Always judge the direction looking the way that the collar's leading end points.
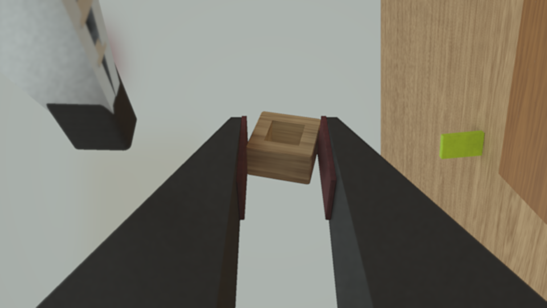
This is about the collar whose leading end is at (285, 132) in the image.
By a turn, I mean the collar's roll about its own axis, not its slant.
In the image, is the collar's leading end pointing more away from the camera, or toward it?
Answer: Toward
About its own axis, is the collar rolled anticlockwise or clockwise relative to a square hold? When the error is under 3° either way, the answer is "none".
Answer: Anticlockwise
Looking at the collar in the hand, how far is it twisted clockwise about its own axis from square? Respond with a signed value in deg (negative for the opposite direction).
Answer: -14
